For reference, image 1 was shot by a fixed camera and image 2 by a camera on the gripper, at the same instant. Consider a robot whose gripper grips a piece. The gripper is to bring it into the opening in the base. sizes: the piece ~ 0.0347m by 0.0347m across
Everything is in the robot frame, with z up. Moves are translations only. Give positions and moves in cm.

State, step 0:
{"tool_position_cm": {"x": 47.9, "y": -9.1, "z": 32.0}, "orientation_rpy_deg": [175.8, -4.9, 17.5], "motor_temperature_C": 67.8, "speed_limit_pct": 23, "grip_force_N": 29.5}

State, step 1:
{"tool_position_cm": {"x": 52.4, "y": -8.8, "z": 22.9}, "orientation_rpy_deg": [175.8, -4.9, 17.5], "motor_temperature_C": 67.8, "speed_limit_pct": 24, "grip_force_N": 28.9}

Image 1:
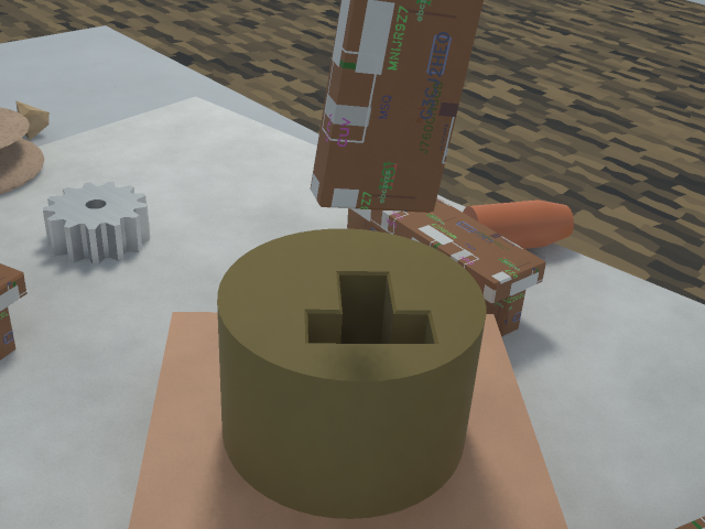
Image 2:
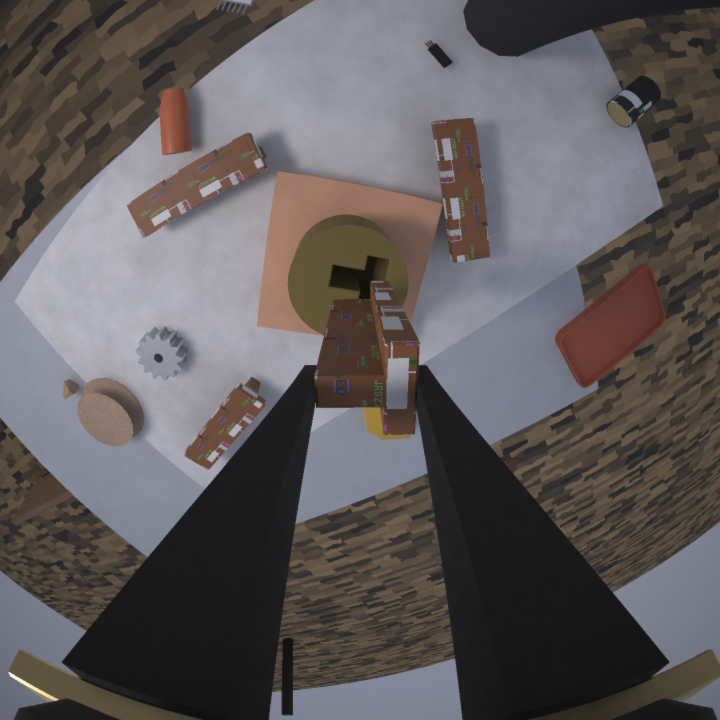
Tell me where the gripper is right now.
{"x": 52.4, "y": -8.8, "z": 22.9}
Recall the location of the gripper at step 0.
{"x": 47.9, "y": -9.1, "z": 32.0}
